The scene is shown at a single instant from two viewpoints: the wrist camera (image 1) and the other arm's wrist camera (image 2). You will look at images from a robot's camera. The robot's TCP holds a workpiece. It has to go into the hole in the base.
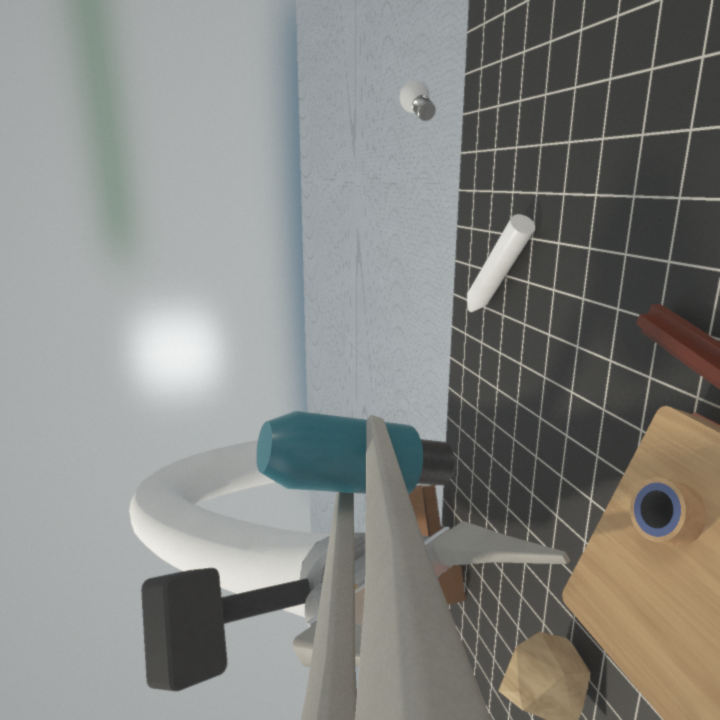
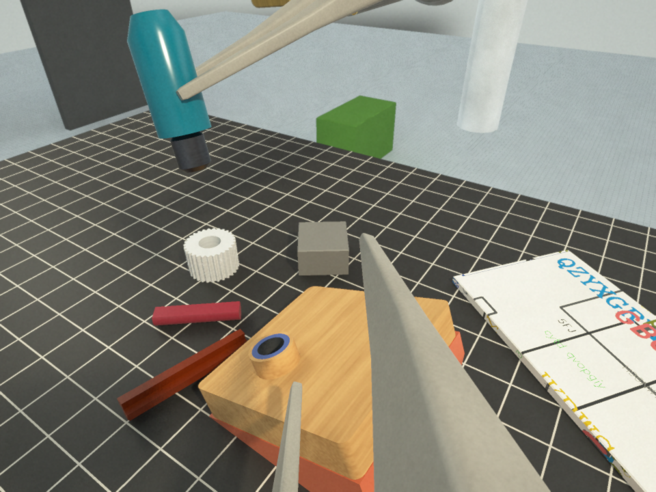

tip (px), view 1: (447, 463)
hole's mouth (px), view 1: (656, 509)
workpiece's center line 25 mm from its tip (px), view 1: (368, 456)
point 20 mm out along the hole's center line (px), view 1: (613, 499)
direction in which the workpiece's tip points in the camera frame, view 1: [0.90, 0.15, 0.41]
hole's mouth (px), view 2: (270, 346)
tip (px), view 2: (196, 169)
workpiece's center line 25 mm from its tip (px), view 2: (176, 101)
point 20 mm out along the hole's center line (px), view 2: (255, 308)
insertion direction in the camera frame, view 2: [0.29, 0.88, 0.37]
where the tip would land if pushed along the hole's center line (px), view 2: (271, 346)
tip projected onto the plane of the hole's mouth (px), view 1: (655, 510)
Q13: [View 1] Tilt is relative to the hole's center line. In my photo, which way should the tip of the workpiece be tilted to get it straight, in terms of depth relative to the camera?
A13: Toward the camera
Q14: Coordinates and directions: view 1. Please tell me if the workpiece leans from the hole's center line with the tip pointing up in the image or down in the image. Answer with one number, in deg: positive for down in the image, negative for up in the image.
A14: -6
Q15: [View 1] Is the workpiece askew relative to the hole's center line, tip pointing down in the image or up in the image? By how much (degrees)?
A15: 6° up
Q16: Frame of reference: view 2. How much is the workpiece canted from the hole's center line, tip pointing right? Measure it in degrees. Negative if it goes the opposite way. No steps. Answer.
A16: -6
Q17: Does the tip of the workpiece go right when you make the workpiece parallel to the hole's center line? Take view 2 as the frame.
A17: yes
